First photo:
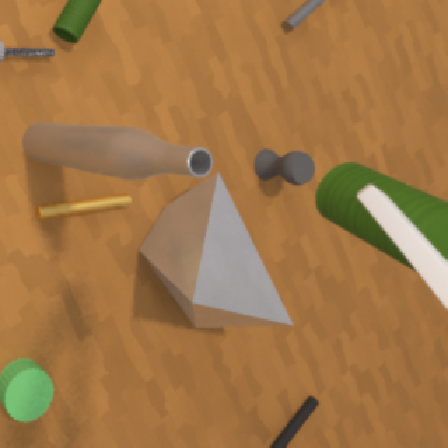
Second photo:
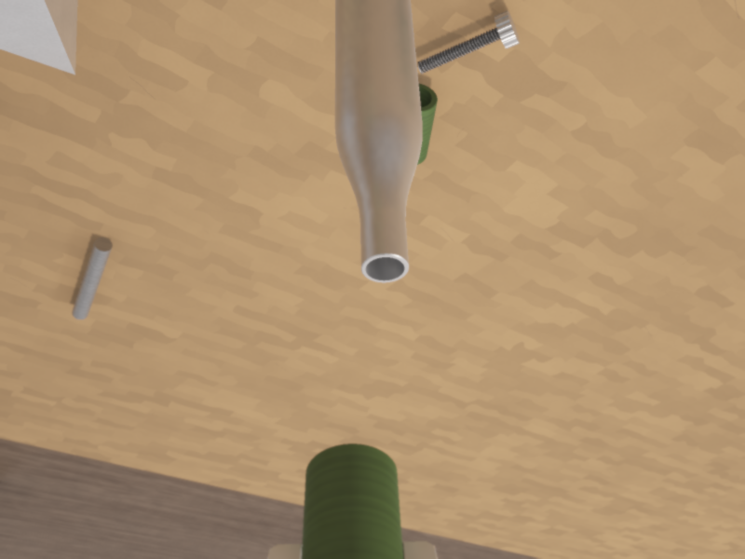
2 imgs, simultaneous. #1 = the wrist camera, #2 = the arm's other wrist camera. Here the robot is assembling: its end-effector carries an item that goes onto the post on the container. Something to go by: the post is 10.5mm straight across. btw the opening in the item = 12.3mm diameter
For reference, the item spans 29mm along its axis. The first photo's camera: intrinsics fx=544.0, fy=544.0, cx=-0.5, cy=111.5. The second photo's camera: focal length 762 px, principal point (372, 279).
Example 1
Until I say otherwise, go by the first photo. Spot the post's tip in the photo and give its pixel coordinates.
(200, 162)
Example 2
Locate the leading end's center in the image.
(342, 191)
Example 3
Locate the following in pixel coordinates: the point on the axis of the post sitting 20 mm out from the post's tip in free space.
(245, 168)
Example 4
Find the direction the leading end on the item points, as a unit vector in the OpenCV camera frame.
[-0.19, -0.26, 0.95]
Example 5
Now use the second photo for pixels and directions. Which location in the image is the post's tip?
(385, 269)
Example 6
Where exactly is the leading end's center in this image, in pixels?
(351, 473)
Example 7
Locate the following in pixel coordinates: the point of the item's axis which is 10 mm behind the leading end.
(352, 519)
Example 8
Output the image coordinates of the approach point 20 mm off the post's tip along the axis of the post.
(388, 347)
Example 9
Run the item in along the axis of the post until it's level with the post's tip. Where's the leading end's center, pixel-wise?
(349, 269)
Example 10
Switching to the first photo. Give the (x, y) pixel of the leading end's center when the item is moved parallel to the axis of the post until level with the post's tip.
(217, 172)
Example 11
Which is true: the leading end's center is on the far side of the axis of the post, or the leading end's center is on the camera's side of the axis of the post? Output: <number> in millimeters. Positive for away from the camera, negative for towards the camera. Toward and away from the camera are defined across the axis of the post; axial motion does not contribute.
7.3
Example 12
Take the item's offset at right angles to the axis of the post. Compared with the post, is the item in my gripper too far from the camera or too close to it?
It's too far from the camera.
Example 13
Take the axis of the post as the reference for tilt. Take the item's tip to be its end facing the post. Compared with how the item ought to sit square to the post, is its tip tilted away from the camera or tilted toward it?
Away from the camera
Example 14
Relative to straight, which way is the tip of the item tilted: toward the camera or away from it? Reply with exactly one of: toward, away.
away
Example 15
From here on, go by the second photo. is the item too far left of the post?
yes
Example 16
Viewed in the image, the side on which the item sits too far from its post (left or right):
Left
